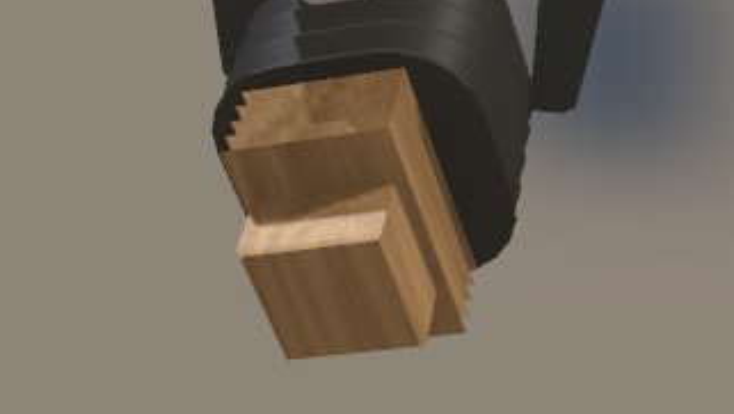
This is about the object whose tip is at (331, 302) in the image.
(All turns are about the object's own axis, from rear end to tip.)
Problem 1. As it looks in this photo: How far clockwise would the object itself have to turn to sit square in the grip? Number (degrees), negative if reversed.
17
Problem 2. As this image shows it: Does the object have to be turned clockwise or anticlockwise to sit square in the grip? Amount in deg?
Clockwise, 17 degrees
